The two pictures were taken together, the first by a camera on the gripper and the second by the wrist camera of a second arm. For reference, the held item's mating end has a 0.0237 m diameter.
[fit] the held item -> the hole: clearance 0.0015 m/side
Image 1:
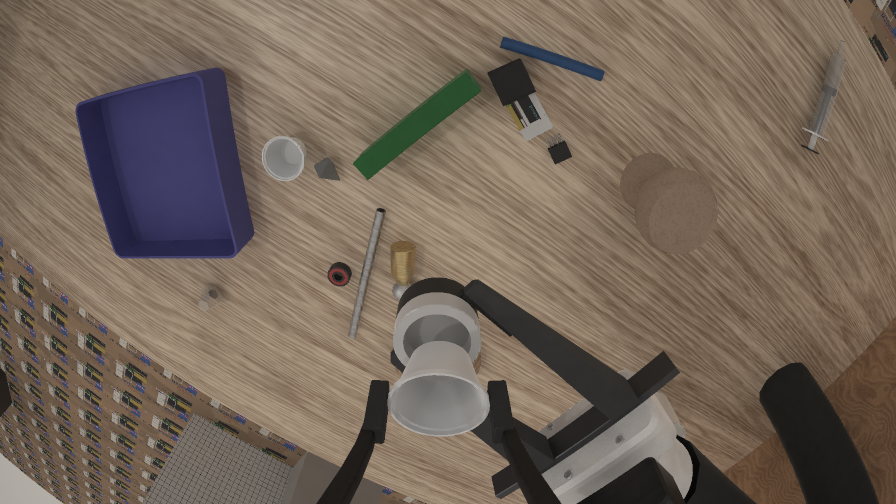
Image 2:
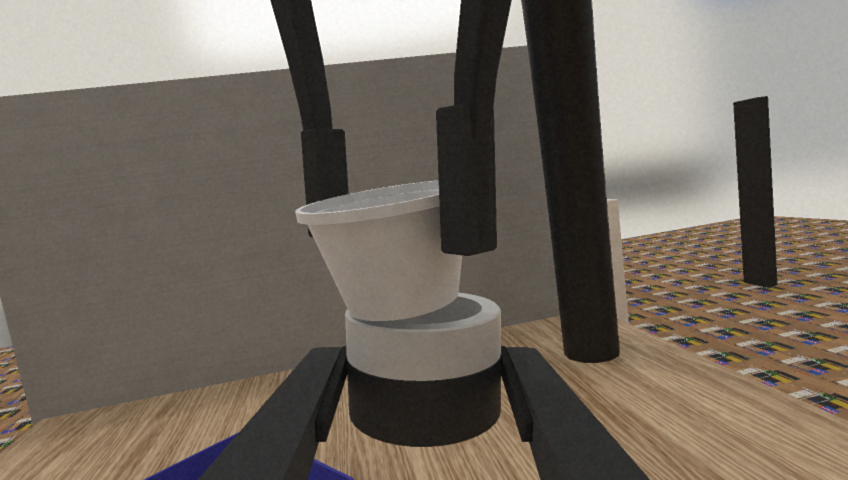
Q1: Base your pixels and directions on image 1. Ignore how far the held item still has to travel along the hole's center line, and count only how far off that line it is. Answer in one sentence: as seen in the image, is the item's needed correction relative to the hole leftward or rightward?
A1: Its needed correction is leftward.

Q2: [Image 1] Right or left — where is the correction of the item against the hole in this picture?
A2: Left

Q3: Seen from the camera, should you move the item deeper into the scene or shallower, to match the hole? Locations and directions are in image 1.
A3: Shallower

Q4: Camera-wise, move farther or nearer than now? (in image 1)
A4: Nearer

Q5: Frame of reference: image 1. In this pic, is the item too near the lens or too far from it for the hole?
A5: Too far

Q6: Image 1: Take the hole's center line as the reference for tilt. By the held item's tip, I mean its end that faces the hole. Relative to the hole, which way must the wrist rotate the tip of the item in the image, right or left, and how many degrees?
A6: Left, 2 degrees

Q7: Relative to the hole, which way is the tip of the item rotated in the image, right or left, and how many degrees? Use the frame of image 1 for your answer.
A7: Right, 2 degrees

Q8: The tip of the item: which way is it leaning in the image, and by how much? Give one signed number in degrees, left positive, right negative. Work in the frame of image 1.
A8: -2°

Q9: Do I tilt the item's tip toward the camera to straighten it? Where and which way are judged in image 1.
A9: No.
